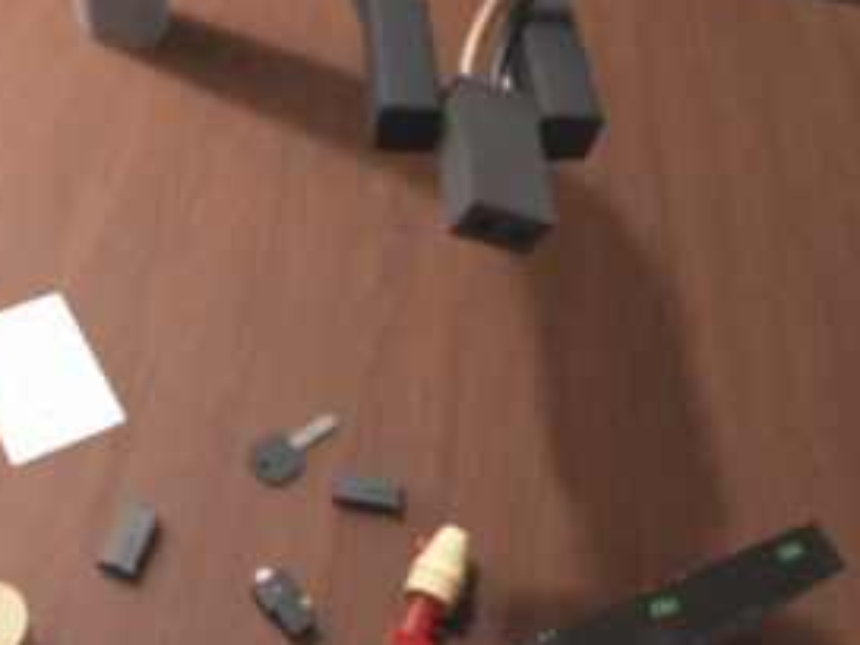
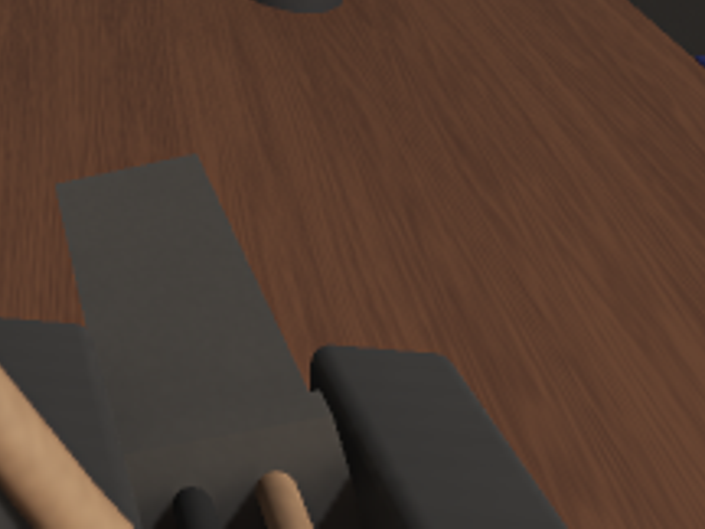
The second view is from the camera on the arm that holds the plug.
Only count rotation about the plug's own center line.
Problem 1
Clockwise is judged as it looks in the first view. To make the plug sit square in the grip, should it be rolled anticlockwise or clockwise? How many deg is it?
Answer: Anticlockwise, 17.2°
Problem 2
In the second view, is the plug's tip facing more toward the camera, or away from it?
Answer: Away
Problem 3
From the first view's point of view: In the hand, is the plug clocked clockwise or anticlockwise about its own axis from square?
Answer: Clockwise
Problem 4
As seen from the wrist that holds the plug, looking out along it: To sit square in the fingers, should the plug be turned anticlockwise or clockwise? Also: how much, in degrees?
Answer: Clockwise, 17.2°
